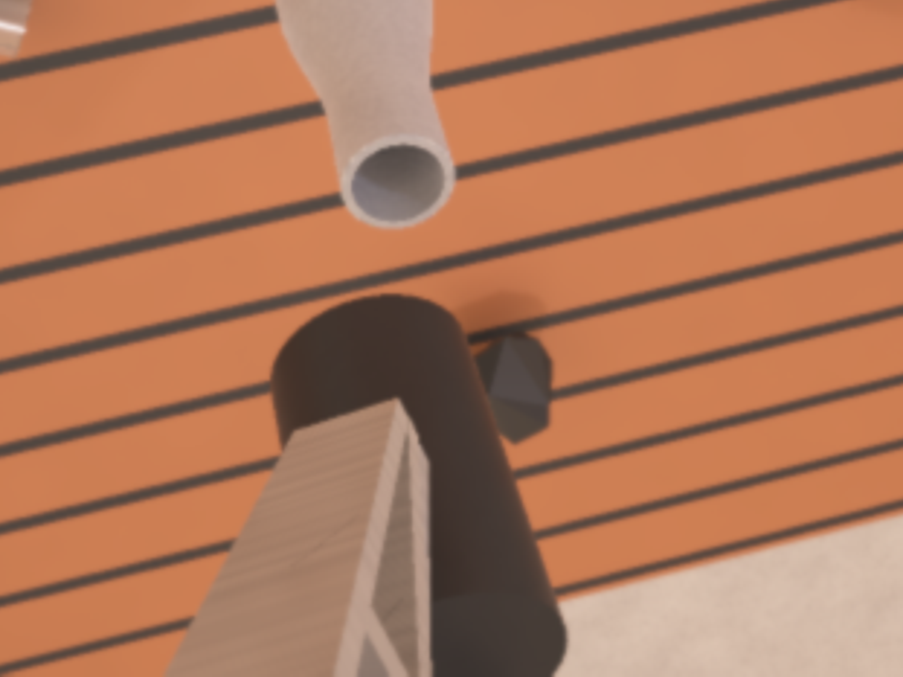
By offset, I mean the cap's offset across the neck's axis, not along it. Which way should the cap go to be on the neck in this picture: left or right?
right
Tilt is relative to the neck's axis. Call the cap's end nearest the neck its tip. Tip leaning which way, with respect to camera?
Toward the camera.
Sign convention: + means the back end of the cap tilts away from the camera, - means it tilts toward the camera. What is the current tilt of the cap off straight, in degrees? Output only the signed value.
+5.0
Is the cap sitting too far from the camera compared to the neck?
No
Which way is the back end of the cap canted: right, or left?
It's canted right.
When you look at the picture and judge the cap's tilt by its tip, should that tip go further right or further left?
The tip should go further right.
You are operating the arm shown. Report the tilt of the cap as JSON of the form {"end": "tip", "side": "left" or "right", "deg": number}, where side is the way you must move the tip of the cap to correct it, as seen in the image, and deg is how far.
{"end": "tip", "side": "right", "deg": 3.4}
